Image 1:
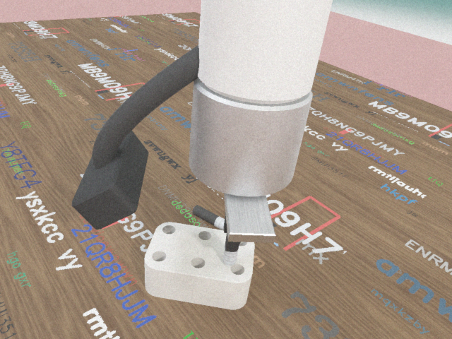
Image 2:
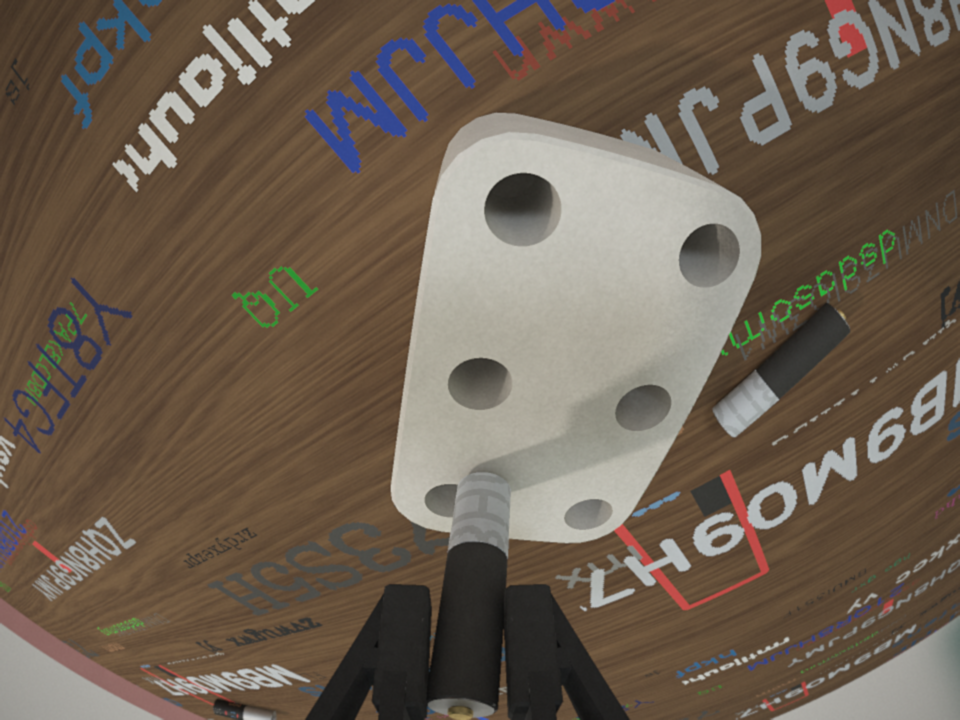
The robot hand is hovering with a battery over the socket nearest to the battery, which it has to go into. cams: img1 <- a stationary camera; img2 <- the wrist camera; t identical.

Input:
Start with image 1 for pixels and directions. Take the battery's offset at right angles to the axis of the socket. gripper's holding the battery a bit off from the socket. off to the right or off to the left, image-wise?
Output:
to the left

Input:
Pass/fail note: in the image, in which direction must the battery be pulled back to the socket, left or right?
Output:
Right

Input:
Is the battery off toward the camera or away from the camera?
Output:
away from the camera

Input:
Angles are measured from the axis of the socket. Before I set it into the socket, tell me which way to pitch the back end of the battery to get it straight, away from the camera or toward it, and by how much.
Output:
Away from the camera by 5°
